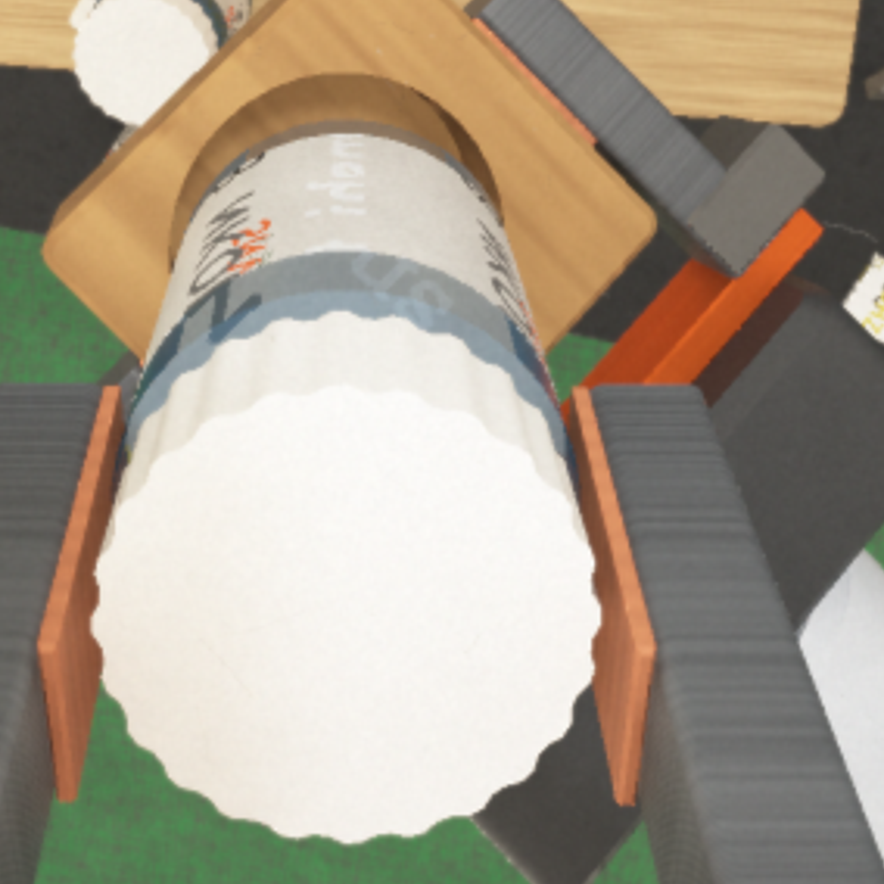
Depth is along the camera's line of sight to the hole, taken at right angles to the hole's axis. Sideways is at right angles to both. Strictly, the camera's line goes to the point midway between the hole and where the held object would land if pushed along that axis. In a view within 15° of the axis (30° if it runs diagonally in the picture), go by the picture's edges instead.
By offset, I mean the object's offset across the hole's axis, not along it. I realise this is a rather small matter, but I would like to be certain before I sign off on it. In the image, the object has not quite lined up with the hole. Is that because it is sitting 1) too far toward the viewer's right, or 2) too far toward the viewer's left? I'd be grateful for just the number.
2
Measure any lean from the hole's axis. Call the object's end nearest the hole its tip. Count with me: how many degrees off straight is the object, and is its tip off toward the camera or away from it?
6 degrees, toward the camera.
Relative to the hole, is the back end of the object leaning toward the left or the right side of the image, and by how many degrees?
Toward the left side, 14 degrees
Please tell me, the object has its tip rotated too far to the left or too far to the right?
Too far to the right.
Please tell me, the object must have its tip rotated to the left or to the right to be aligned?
To the left.
